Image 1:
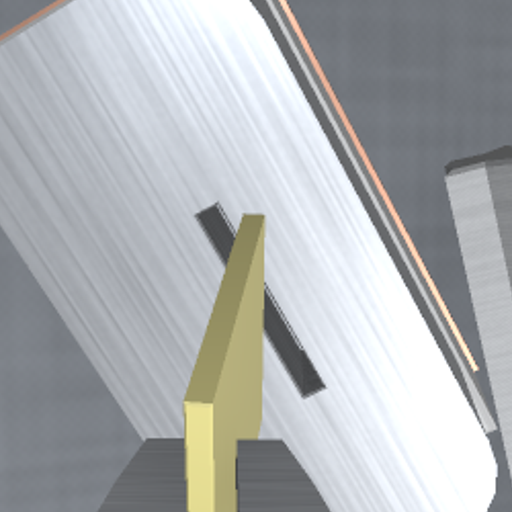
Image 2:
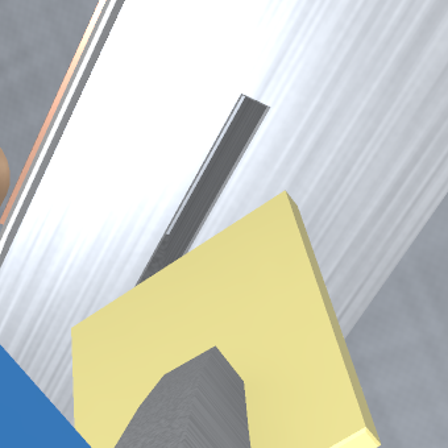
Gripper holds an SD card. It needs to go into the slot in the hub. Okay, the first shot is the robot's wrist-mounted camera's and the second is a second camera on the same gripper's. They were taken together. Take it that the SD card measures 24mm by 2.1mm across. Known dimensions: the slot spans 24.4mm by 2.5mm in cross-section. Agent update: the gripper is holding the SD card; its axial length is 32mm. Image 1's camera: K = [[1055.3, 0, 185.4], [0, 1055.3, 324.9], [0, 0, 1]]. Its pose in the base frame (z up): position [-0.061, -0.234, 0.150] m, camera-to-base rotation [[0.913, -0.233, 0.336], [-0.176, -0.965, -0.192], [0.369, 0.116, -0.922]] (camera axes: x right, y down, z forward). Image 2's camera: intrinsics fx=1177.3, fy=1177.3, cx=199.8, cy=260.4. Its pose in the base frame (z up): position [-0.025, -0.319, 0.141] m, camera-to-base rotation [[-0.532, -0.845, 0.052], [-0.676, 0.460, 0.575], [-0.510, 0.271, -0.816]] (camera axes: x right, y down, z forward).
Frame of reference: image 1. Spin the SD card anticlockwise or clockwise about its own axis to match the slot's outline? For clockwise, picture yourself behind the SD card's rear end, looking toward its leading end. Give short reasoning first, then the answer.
Across its leading end, its midline runs from (243, 320) to (263, 321)
Matched to the slot, that would run from (244, 324) to (262, 317)
So it's rolled about 30° clockwise
So: anticlockwise
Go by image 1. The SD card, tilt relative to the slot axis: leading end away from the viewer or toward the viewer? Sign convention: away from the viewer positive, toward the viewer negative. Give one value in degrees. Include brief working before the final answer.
If it were straight, the SD card would be seen about 23° from end-on
It's seen about 31° from end-on
Its rear end leans 31 - 23 = 8° away from the viewer, so its leading end points toward the viewer
So: -8
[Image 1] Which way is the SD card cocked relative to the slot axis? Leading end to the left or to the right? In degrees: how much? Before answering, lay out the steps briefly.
Leading end at (253, 320)
20 mm back along its center line: (224, 438)
If it were straight, that would be at (249, 412)
The difference has a component of 25.1 px to the left
At about 11.78 px/mm, that's 25.1 / 11.78 = 2.1 mm
Its rear end leans asin(2.1 / 20) = 6° that way, so its leading end points to the right
So: 6 degrees right
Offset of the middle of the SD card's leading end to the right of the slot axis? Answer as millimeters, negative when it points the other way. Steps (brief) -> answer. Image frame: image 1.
Leading end at (253, 320), slot at (262, 304)
Gap along the axis ≈ 8.7 mm
Pushed straight in, it lands at (254, 290)
Its miss has a component of 8.0 px to the left
Scale that way ≈ 9.15 px/mm
Offset = 8.0 / 9.15 = 0.9 mm
So: -0.9
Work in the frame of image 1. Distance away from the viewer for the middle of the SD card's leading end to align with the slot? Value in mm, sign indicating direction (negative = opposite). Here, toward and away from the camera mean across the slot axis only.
1.6
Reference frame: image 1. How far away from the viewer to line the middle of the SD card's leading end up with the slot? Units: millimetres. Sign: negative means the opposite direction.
1.6
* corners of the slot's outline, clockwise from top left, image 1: (196, 215), (217, 204), (323, 387), (304, 396)
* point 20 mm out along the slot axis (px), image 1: (260, 384)
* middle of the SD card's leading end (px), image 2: (181, 267)
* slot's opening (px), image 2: (197, 204)
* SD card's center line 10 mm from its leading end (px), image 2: (193, 332)
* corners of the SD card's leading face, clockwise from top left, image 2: (71, 326), (284, 188), (297, 204), (84, 340)
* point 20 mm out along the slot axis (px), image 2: (180, 325)
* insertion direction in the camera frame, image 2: [0.07, -0.54, 0.84]
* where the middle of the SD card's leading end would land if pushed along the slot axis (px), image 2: (188, 218)
